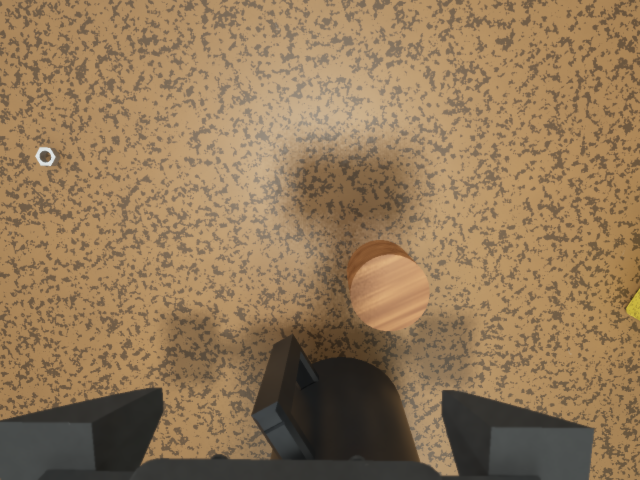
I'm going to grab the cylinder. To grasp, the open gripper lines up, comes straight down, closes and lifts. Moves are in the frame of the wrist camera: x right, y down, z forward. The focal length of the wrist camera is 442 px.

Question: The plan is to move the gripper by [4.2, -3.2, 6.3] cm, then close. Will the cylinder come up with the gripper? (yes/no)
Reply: yes
